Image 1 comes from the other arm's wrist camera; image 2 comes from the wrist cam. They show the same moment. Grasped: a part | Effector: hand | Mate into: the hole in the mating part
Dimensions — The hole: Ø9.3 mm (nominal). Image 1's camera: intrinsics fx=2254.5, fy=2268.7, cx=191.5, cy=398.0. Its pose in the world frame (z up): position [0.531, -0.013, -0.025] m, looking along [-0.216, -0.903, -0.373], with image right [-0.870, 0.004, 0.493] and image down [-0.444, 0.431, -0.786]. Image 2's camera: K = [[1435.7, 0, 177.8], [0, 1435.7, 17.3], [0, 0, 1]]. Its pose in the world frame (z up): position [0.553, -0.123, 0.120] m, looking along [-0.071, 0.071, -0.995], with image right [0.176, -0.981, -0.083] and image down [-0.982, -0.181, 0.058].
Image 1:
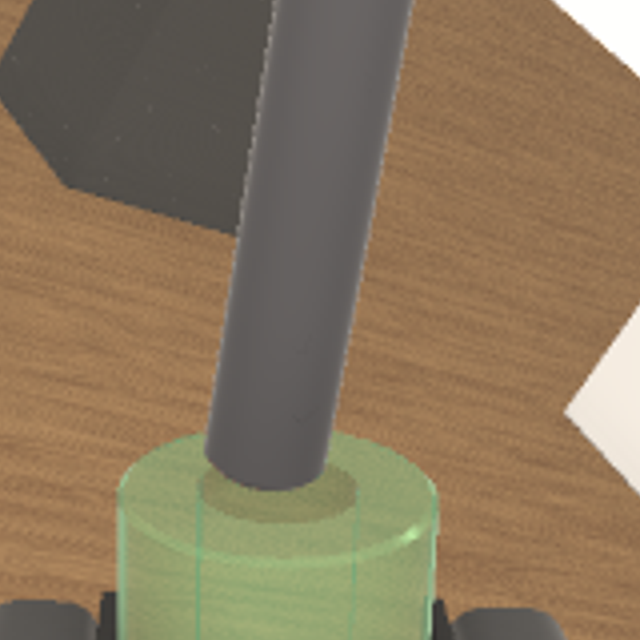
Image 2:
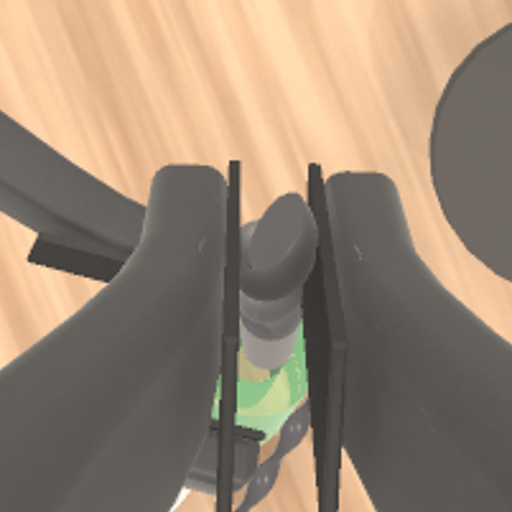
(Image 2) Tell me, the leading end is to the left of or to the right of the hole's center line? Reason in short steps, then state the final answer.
Leading end at (267, 343), hole at (254, 347)
Gap along the axis ≈ 0.6 mm
Pushed straight in, it lands at (267, 344)
Its miss has a component of 13.1 px to the right
Scale that way ≈ 7.26 px/mm
Offset = 13.1 / 7.26 = 1.8 mm
Final answer: right
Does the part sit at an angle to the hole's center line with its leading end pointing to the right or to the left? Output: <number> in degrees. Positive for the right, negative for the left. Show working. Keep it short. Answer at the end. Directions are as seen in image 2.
Leading end at (267, 343)
50 mm back along its center line: (271, 294)
If it were straight, that would be at (319, 243)
The difference has a component of 49.2 px to the left
At about 9.51 px/mm, that's 49.2 / 9.51 = 5.2 mm
Its back end leans asin(5.2 / 50) = 6° that way, so its leading end points to the right
Final answer: +6
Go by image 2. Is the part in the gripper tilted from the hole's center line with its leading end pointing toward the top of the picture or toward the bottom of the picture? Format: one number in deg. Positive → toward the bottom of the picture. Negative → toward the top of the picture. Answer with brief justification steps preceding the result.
Leading end at (267, 343)
50 mm back along its center line: (271, 294)
If it were straight, that would be at (319, 243)
The difference has a component of 49.9 px toward the bottom of the picture
At about 9.4 px/mm, that's 49.9 / 9.4 = 5.3 mm
Its back end leans asin(5.3 / 50) = 6° that way, so its leading end points toward the top of the picture
Final answer: -6
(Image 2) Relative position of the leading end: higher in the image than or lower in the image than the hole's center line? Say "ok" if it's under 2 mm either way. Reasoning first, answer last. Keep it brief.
Leading end at (267, 343), hole at (254, 347)
Gap along the axis ≈ 0.6 mm
Pushed straight in, it lands at (267, 344)
Its miss has a component of 3.6 px toward the top of the picture
Scale that way ≈ 7.33 px/mm
Offset = 3.6 / 7.33 = 0.5 mm
Final answer: ok
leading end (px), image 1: (262, 466)
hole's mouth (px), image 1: (278, 487)
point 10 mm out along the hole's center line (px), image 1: (283, 323)
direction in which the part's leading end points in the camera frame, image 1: [-0.14, 0.88, 0.46]
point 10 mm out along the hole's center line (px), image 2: (262, 331)
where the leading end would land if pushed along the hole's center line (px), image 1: (262, 475)
